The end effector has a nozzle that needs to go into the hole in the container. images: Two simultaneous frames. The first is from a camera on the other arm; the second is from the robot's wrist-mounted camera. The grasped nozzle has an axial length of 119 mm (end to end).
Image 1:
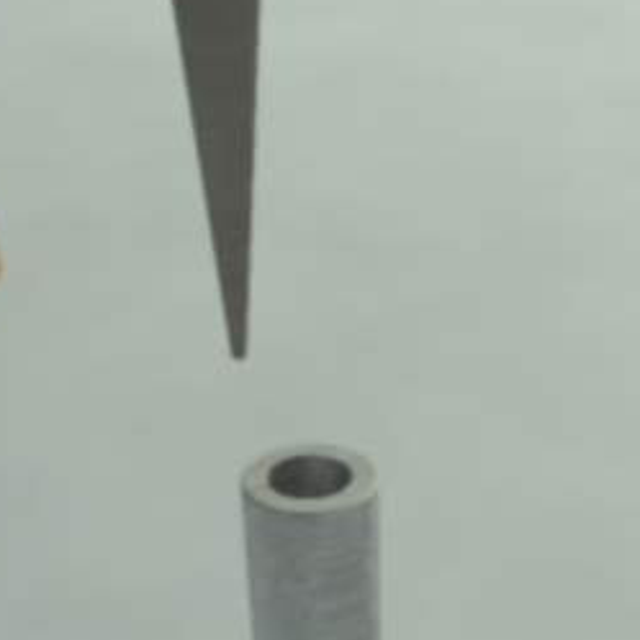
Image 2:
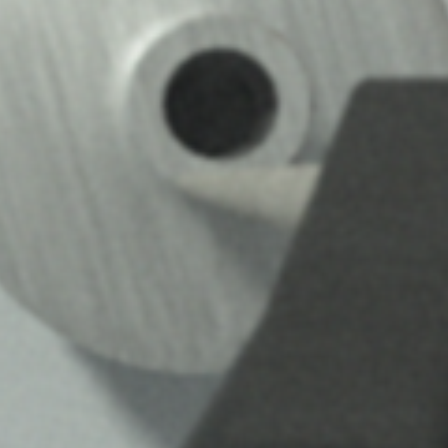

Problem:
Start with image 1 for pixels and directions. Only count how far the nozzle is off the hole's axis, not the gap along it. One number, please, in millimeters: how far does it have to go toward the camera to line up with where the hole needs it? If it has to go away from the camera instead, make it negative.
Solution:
+1.8 mm

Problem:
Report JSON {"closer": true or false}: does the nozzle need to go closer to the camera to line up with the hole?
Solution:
{"closer": true}

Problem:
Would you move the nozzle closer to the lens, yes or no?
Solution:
Yes

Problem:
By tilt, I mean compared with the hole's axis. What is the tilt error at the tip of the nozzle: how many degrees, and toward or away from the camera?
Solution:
19° away from the camera

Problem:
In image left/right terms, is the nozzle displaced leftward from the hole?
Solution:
Yes

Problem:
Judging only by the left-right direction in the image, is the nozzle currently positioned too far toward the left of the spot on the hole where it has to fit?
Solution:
Yes
